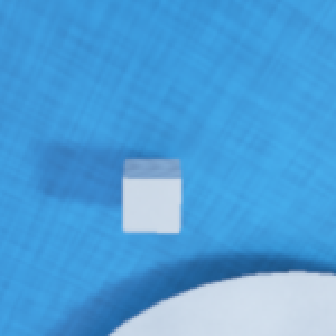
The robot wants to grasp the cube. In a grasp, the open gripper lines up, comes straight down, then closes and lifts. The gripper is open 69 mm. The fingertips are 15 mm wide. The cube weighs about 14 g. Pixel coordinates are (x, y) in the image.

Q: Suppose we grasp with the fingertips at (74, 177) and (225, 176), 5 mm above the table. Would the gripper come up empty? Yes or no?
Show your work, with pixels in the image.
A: Way in: clear.
The fingers overlap it by 20 mm from their tips.
Width at the pads: 24 mm
Once gripped, the pads press on it head-on.
Weight: about 14 g
Center of mass: (152, 195), 8 mm horizontally from the middle of where it's gripped
The pads can hold that.
Answer: No
